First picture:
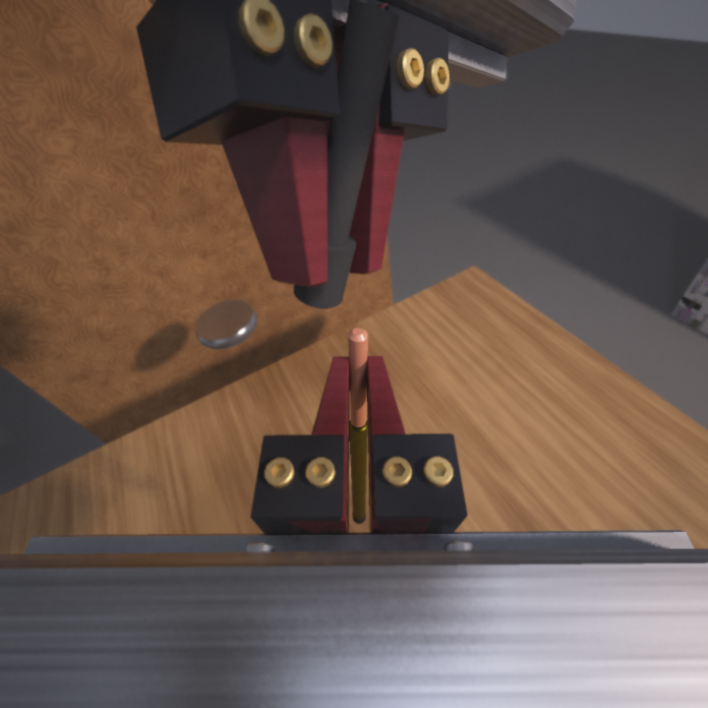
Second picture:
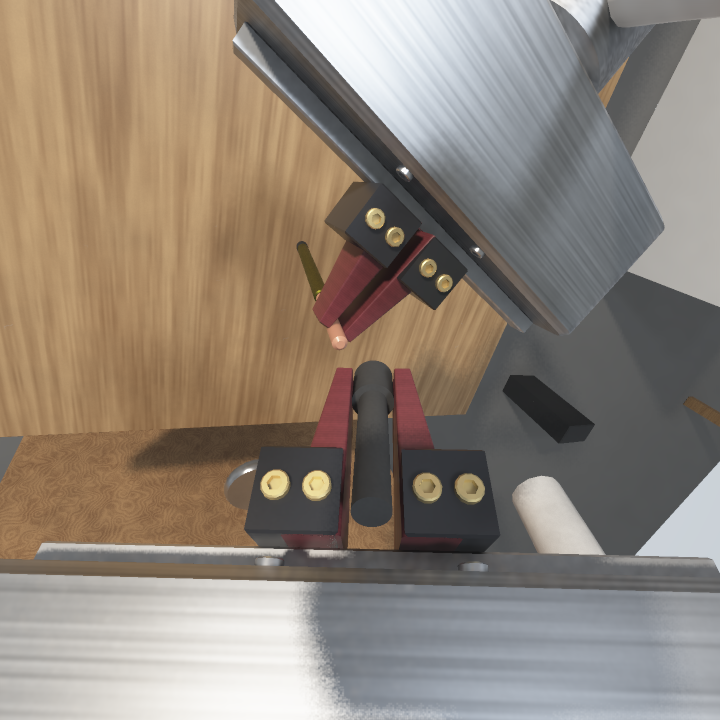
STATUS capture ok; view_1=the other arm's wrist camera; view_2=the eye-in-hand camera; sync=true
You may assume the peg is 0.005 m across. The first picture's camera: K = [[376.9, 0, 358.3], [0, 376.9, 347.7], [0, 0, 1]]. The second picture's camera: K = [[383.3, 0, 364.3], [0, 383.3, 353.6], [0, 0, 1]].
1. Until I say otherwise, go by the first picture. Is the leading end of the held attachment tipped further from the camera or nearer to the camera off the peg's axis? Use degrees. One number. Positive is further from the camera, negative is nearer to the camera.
-6
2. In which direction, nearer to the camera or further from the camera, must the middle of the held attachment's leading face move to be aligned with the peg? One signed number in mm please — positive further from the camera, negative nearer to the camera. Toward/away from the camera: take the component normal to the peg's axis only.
0.5
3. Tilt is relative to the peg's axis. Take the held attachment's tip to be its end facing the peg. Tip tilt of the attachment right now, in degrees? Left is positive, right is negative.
+14°
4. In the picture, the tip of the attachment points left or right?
left
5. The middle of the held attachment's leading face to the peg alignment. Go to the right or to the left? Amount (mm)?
Right, 9.0 mm
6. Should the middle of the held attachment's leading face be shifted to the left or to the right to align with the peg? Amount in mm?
Right, 9.0 mm
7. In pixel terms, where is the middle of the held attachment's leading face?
[318, 295]
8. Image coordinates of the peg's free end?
[357, 331]
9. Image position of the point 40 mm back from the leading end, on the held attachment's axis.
[359, 85]
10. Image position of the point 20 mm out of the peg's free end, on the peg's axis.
[357, 263]
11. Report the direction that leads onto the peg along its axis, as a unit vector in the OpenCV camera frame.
[0.00, 0.69, 0.72]
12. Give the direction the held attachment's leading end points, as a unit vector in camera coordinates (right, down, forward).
[-0.23, 0.76, 0.61]
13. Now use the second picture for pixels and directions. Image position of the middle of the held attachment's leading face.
[373, 376]
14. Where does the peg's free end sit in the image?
[340, 344]
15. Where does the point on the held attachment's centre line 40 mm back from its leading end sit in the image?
[372, 474]
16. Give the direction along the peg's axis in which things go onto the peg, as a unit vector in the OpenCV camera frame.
[-0.23, -0.48, 0.85]
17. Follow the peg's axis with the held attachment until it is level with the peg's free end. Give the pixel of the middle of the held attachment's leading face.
[363, 356]
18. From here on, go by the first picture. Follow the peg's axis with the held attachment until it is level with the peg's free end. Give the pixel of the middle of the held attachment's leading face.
[322, 334]
